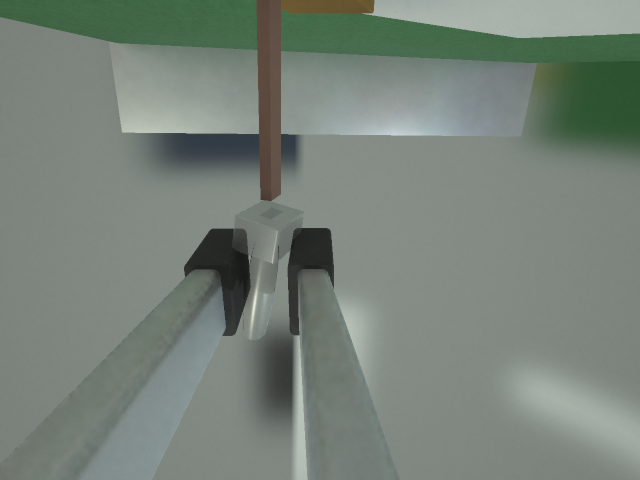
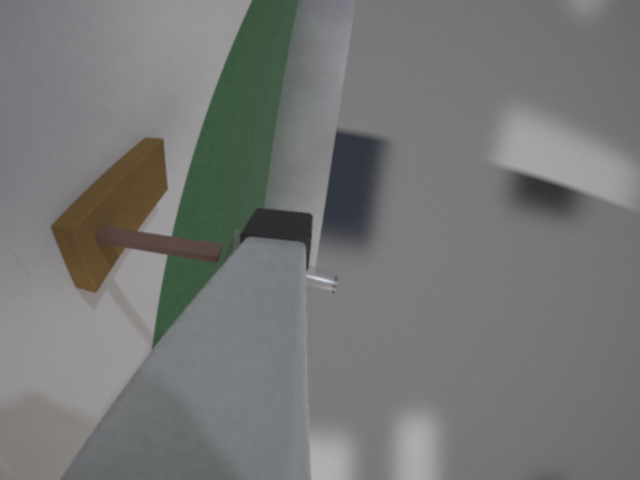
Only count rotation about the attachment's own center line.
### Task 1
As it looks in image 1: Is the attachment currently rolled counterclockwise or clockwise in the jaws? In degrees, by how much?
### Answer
20 degrees clockwise

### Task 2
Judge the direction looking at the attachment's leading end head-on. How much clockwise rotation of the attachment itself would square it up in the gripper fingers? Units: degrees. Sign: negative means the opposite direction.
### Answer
-20

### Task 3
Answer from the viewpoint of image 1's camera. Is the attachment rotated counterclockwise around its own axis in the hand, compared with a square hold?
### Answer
No
